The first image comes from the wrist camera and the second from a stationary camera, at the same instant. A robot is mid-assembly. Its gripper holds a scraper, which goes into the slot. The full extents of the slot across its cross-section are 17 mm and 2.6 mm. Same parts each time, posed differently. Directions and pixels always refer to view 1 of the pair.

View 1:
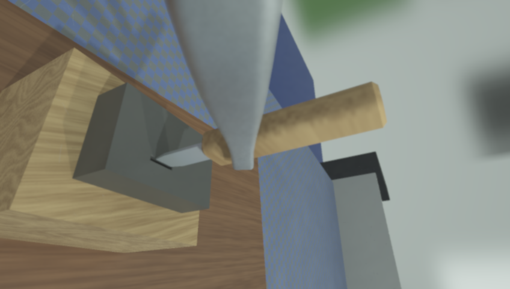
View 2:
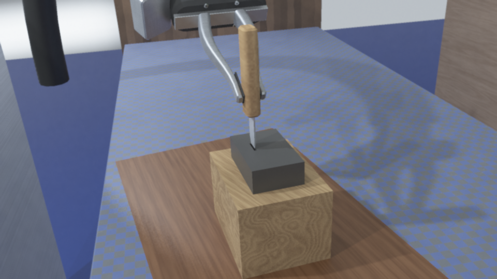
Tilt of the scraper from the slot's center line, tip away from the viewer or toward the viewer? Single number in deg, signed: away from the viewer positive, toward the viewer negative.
0

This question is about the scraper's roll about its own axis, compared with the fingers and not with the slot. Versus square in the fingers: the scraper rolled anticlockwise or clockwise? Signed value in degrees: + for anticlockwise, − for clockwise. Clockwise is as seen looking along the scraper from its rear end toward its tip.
0
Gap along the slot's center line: 1.3 mm

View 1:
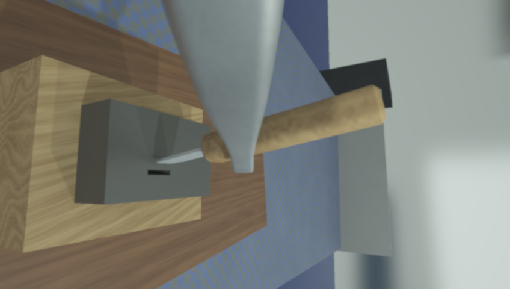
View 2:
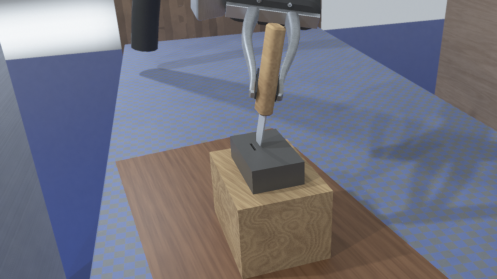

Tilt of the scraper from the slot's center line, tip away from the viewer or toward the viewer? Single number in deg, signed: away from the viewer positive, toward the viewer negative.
-3

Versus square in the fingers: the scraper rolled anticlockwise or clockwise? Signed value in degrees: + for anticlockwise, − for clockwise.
+19
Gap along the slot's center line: 2.4 mm

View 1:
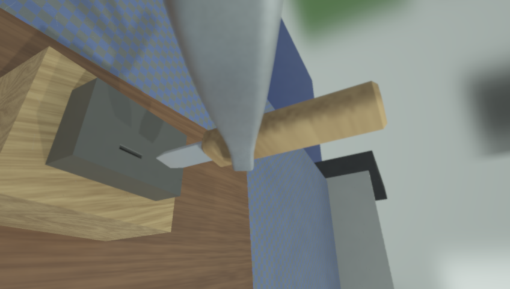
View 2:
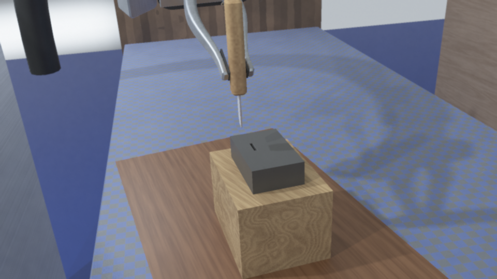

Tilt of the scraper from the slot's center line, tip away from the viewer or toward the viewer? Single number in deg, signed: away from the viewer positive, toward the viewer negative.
0

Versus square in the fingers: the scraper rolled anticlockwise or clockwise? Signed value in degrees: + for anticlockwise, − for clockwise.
-8
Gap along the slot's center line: 26.7 mm

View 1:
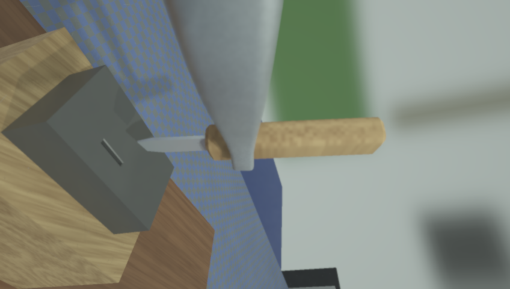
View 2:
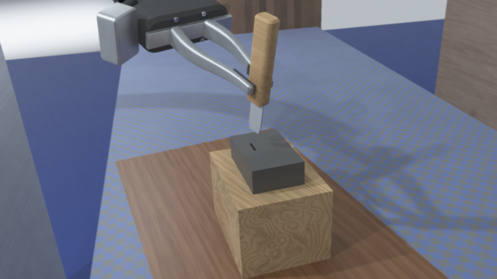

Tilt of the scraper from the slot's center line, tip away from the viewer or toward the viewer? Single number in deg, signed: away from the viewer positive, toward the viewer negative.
-11

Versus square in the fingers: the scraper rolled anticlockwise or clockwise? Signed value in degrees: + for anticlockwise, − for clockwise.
+6
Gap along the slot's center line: 17.1 mm

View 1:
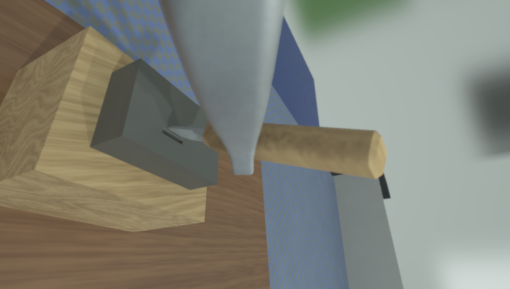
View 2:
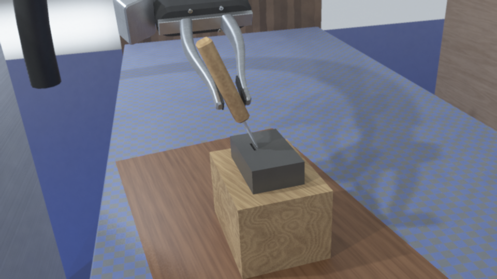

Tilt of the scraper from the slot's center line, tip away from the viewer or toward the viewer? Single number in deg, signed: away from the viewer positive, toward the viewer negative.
+16

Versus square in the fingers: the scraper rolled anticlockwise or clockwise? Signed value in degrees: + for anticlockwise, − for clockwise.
0
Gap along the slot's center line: 0.5 mm
